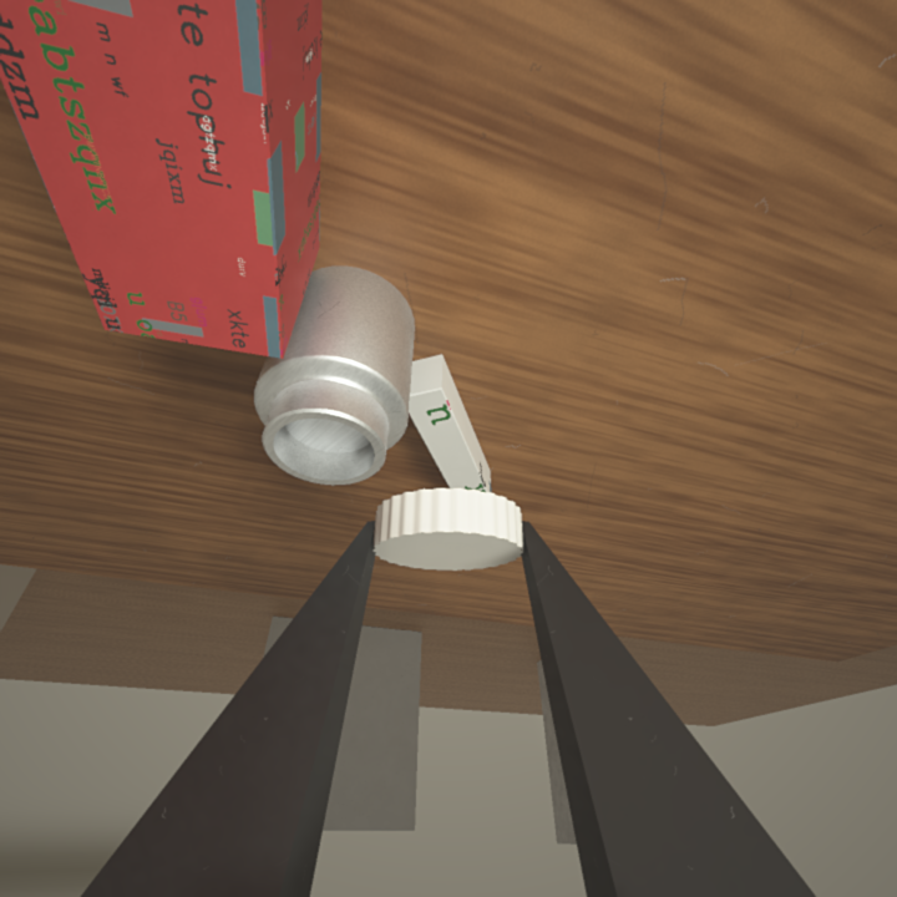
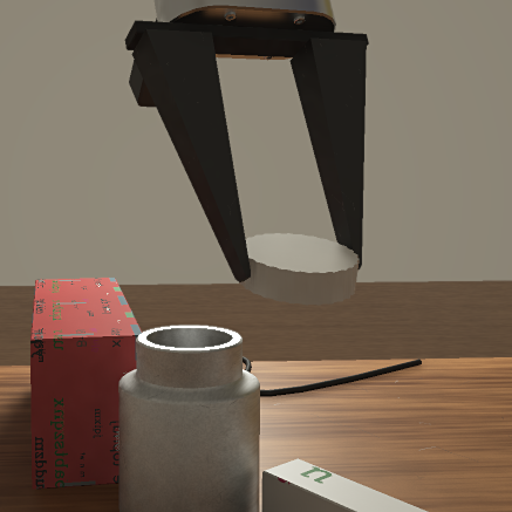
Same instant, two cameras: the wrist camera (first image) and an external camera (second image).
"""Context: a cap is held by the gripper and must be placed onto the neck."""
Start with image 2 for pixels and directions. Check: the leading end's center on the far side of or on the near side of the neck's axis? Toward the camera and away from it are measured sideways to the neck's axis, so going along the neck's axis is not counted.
far side
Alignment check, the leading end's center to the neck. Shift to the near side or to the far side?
near side
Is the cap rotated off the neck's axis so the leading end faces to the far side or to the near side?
far side
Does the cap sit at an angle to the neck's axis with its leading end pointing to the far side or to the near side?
far side
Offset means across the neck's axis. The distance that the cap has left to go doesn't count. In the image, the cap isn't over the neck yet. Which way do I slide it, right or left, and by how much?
Left, 43.3 mm
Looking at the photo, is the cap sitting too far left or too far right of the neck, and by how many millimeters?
Too far right, 43.3 mm
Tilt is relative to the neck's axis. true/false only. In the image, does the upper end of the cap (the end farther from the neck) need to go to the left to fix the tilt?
true
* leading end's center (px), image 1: (448, 515)
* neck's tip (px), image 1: (324, 452)
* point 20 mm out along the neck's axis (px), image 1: (315, 499)
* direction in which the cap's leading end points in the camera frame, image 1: [0.01, -0.89, 0.45]
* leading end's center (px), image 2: (295, 281)
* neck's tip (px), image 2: (189, 337)
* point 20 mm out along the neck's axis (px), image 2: (189, 288)
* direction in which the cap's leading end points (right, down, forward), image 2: [-0.07, 0.96, 0.26]
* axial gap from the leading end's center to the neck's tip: 21.2 mm
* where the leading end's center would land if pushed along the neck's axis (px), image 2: (294, 332)
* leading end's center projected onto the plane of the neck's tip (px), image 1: (448, 465)
